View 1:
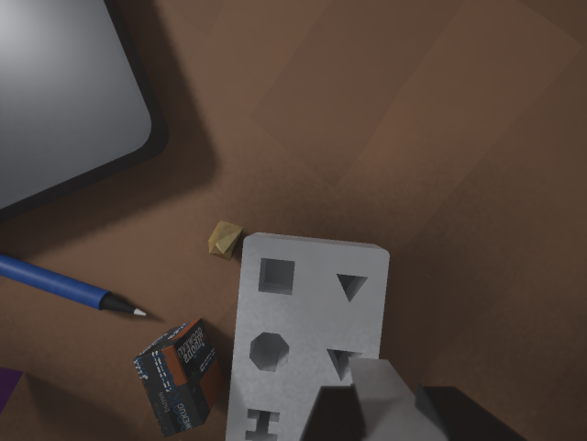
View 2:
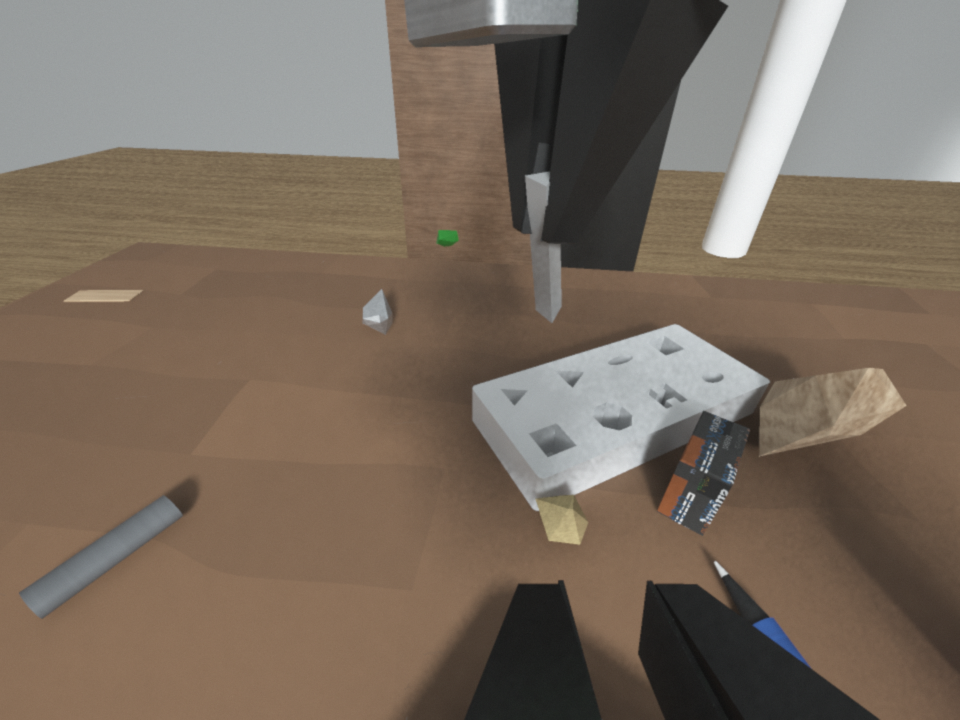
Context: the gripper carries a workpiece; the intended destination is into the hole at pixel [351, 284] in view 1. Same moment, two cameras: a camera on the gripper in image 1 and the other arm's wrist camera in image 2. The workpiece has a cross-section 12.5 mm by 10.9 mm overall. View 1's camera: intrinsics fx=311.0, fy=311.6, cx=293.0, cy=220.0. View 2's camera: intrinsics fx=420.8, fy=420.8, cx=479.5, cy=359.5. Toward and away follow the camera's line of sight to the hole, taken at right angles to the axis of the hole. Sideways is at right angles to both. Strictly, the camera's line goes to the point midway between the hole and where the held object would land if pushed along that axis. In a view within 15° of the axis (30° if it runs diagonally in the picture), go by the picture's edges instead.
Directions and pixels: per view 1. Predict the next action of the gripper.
Tilt the workpiece's tail end 15° to the far side, pivoting on its tip. Turn it 5° clockwise, as seen from its tail end. Shift the workpiece 7 mm right and 16 mm to the near side. Then slide it straight in.
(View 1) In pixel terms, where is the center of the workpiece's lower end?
(367, 370)
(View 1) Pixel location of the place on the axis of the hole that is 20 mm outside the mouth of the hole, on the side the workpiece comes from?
(357, 296)
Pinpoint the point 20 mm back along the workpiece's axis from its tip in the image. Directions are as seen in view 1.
(375, 388)
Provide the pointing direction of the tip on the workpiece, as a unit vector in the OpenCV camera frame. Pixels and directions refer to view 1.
[0.13, 0.22, 0.97]
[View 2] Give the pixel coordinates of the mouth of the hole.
(514, 394)
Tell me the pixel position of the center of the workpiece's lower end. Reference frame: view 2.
(549, 313)
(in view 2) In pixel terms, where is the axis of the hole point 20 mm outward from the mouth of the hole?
(516, 364)
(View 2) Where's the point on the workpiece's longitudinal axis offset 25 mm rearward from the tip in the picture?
(547, 270)
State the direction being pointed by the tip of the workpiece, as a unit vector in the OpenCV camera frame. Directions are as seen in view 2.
[0.16, 0.66, 0.74]
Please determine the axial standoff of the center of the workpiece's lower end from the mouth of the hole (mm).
45
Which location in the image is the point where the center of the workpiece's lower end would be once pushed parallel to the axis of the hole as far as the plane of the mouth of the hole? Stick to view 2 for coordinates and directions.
(540, 384)
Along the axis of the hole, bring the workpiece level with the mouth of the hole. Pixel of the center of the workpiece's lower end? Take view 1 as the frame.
(350, 321)
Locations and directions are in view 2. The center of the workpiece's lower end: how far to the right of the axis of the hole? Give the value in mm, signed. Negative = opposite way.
13
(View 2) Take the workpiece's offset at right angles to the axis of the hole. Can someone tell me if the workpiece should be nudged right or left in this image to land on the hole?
It should be nudged left.
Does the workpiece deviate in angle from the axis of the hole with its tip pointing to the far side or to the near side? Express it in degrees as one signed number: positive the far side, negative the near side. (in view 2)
13
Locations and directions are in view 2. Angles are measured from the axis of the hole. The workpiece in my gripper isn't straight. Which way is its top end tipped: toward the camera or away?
Toward the camera.
